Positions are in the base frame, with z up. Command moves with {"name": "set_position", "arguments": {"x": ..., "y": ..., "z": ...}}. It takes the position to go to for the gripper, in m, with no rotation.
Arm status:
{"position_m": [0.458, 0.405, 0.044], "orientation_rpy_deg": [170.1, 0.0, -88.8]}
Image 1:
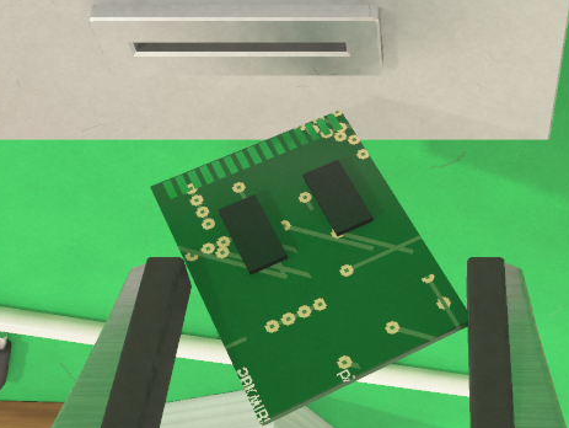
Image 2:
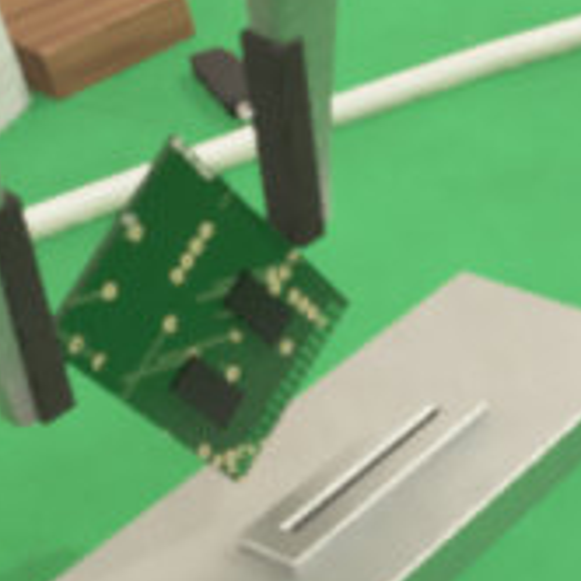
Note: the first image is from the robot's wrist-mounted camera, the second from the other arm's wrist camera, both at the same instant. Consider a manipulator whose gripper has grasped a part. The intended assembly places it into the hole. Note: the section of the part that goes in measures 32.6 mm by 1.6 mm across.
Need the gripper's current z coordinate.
0.044
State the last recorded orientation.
[170.1, 0.0, -88.8]
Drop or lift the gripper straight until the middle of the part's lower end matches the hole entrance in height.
{"name": "set_position", "arguments": {"x": 0.458, "y": 0.405, "z": 0.034}}
